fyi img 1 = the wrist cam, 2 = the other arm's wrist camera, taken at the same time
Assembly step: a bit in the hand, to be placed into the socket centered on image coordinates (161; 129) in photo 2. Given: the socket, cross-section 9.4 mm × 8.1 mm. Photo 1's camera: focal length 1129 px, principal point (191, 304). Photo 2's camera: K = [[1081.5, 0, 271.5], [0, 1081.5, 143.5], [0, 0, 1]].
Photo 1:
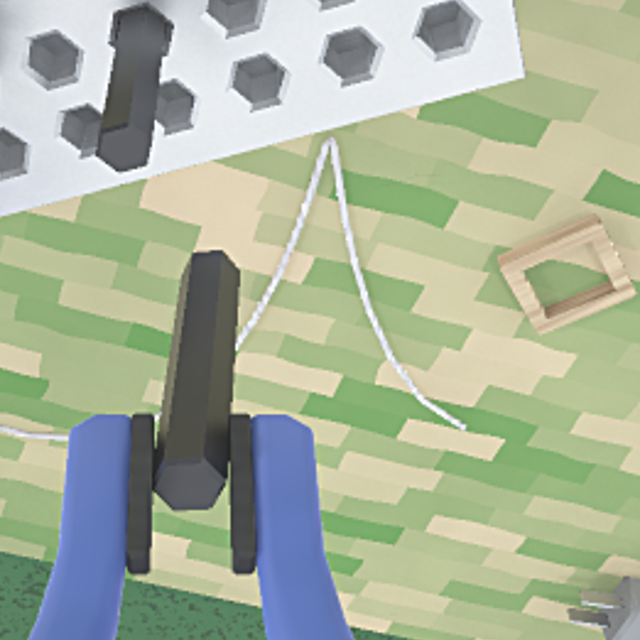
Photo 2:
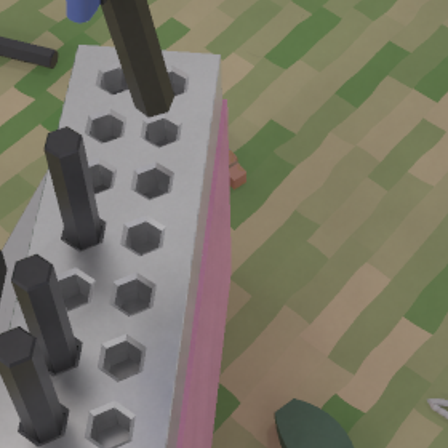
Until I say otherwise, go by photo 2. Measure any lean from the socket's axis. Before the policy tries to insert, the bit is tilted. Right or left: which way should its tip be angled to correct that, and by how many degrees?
Left, 7.2 degrees
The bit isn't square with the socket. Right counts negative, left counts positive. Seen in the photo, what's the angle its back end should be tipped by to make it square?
-7.2°
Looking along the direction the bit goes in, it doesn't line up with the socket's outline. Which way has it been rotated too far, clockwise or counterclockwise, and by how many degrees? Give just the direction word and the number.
clockwise 10.1
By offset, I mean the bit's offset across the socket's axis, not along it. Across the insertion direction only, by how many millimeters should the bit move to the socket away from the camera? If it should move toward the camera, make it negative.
+26 mm
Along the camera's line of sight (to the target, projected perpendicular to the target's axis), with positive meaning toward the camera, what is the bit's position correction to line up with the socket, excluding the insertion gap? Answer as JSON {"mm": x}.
{"mm": -26}
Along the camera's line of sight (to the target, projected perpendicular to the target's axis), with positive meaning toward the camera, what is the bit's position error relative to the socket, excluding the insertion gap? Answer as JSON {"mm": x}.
{"mm": 26}
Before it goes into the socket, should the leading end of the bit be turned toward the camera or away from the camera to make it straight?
away
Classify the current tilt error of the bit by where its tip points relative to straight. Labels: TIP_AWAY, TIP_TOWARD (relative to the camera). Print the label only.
TIP_TOWARD
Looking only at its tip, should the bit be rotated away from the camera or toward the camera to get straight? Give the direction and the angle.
Away from the camera, 1.9°
